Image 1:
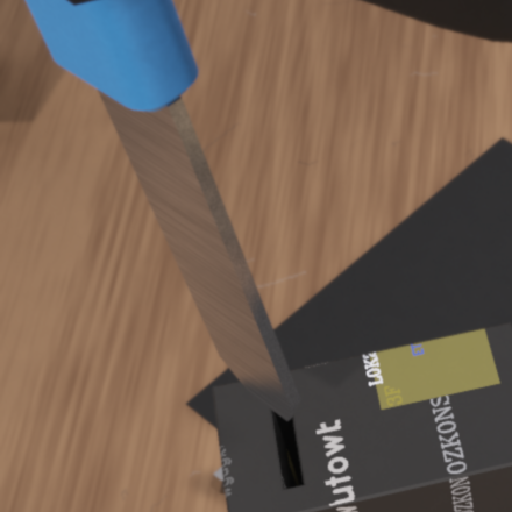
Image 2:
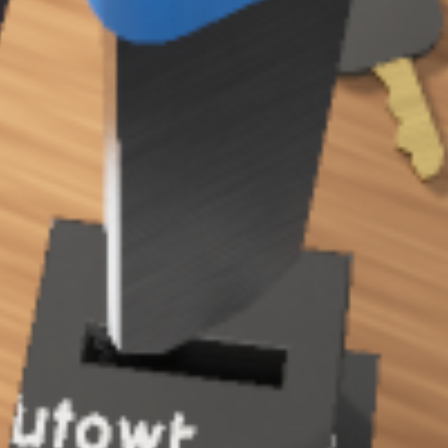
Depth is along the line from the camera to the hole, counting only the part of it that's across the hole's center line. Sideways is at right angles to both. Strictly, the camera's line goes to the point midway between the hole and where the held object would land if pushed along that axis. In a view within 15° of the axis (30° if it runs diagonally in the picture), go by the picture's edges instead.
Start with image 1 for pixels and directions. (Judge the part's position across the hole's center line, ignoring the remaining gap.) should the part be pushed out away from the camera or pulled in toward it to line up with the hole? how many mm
pulled in toward the camera, 1.9 mm
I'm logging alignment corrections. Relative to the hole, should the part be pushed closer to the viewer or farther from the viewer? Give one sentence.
It should be pushed closer to the viewer.
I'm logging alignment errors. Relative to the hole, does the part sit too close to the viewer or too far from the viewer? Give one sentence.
It sits too far from the viewer.
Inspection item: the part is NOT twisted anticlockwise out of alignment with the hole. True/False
False
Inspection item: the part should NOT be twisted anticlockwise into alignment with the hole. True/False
True
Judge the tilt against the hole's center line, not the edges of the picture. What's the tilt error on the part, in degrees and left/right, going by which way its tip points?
2° right
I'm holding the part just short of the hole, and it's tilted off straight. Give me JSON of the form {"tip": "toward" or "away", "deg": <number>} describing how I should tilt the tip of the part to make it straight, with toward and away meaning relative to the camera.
{"tip": "away", "deg": 3}
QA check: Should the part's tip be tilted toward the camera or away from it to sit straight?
The tip should be tilted 3° away from the camera.
